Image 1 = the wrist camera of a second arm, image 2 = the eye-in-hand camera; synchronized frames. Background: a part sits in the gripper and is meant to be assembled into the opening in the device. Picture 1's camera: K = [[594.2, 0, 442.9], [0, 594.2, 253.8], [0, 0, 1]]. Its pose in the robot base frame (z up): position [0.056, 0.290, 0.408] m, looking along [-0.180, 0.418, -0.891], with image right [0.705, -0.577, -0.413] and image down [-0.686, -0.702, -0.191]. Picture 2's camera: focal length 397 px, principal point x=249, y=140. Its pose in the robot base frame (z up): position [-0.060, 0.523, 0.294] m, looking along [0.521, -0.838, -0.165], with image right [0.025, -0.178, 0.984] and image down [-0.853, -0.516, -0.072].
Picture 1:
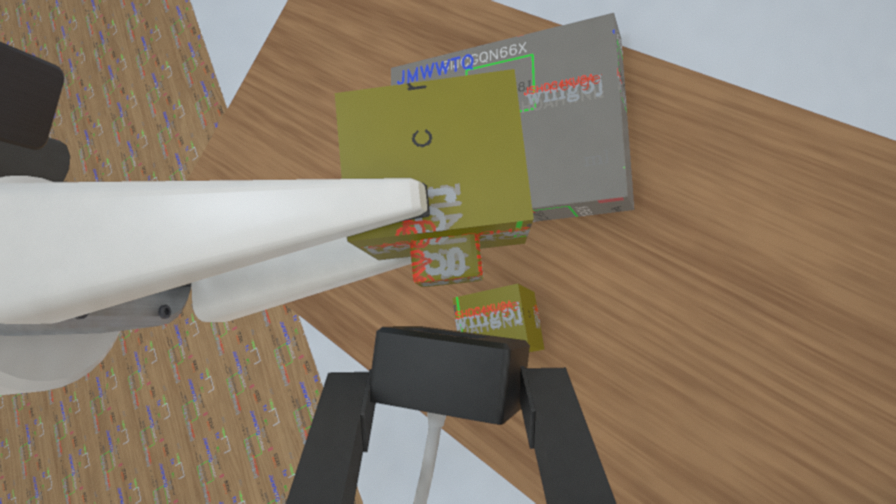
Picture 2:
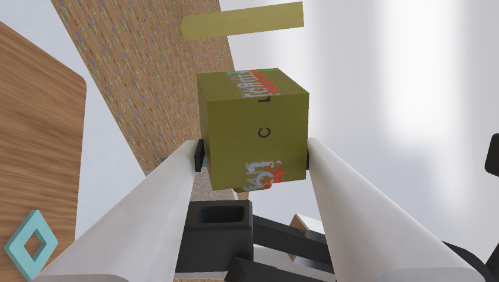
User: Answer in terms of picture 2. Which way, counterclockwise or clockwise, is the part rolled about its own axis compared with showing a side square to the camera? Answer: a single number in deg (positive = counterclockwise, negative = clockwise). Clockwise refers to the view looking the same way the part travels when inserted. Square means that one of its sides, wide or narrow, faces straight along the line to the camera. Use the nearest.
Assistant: +11
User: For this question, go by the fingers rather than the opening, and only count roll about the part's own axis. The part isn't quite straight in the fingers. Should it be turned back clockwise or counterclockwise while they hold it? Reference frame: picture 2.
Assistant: It should be turned back clockwise, 12 degrees.
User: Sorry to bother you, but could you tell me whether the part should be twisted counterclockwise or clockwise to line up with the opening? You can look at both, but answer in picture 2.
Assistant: Clockwise
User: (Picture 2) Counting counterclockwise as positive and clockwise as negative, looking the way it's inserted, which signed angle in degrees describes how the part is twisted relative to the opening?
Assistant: 12°
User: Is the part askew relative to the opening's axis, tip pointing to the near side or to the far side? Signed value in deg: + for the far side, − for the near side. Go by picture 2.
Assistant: +13
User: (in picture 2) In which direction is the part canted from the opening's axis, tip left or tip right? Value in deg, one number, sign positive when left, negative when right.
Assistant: 0
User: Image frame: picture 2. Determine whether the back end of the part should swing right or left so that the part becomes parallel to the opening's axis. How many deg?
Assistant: 0°
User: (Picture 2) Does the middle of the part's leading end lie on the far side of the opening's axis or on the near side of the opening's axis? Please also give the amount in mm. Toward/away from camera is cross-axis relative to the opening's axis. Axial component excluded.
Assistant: far side, 2.6 mm
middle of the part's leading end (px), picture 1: x=450, y=281
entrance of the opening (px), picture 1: x=446, y=332
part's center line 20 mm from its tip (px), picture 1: x=442, y=210
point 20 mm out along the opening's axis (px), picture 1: x=454, y=265
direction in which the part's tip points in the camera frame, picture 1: [0.10, 0.99, -0.14]
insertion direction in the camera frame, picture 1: [-0.12, 0.99, -0.08]
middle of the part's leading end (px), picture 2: x=249, y=181
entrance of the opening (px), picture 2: x=221, y=213
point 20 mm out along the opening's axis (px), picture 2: x=219, y=173
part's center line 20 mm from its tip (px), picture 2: x=248, y=144
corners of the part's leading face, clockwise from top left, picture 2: x=228, y=175, x=263, y=171, x=271, y=188, x=234, y=193
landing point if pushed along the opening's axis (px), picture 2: x=250, y=210
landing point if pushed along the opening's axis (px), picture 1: x=443, y=335
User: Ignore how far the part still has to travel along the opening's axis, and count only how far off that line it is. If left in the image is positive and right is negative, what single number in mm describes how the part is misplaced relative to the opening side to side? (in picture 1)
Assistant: +0.7 mm
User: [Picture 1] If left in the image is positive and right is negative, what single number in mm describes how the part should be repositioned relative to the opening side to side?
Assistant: -0.7 mm
